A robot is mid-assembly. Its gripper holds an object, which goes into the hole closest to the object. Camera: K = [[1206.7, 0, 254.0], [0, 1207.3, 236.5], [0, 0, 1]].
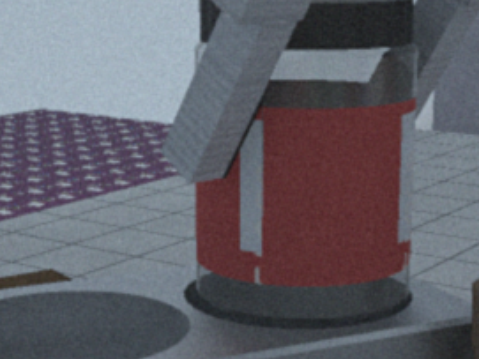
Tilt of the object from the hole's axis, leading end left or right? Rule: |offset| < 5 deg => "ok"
ok
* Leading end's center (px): (302, 292)
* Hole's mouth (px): (297, 292)
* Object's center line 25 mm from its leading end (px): (303, 209)
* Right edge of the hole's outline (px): (412, 294)
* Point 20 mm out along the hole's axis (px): (298, 226)
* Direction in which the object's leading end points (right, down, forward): [0.00, 0.97, 0.25]
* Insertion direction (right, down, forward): [0.00, 0.97, 0.25]
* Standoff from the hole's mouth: 0 mm
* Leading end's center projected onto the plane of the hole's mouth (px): (302, 292)
